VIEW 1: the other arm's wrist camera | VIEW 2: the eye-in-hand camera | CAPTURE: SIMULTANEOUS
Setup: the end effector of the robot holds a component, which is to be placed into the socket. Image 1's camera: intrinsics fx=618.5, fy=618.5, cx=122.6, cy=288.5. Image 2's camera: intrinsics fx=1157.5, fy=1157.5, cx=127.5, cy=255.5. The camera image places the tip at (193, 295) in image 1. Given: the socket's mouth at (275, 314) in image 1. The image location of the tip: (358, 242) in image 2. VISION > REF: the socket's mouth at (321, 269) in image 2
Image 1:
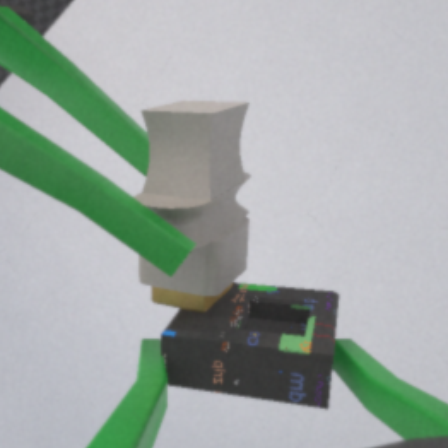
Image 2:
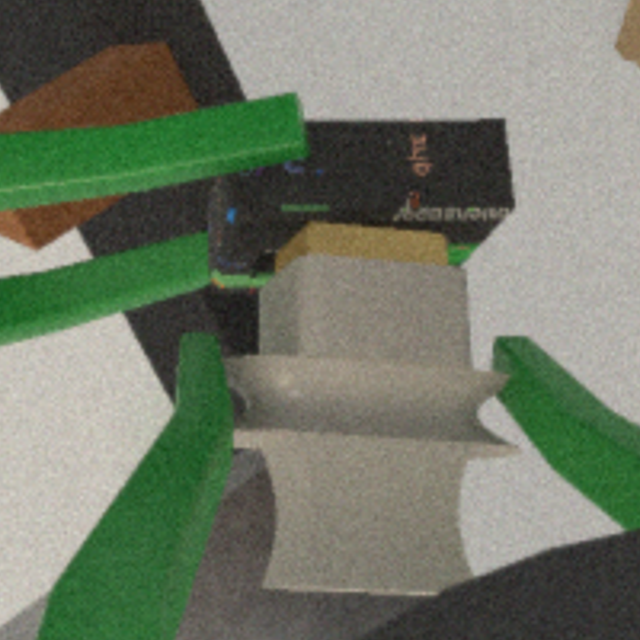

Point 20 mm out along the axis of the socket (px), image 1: (279, 243)
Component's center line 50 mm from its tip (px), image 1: (197, 112)
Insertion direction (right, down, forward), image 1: [0.02, 0.94, 0.33]
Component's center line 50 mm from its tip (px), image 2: (366, 580)
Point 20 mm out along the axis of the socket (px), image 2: (328, 383)
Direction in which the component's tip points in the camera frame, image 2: [0.04, -0.96, 0.29]
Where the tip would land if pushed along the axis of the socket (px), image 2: (356, 225)
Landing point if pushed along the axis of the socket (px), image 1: (193, 304)
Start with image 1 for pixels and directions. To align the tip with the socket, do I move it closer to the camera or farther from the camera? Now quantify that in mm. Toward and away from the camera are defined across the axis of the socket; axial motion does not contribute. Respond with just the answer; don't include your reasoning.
Closer, 5.6 mm
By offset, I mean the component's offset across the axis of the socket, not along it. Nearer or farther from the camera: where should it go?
nearer
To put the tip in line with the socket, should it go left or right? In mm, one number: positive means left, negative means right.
-22.4
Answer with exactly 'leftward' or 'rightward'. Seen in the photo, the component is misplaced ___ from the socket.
leftward
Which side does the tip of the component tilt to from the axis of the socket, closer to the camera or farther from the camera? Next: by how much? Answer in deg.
Farther, 3 deg
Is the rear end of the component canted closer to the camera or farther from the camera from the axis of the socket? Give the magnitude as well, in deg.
Closer, 3 deg
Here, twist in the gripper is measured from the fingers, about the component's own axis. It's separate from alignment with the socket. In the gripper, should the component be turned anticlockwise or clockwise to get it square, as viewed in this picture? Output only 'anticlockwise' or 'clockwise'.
anticlockwise
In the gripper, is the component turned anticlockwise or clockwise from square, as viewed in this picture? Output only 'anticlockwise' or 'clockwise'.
clockwise
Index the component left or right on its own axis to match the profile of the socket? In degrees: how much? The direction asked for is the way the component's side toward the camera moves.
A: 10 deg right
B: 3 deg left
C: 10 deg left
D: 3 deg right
A
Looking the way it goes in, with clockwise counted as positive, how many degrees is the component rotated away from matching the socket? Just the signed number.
+10
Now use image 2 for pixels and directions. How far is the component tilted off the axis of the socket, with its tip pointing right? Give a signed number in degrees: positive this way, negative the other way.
3
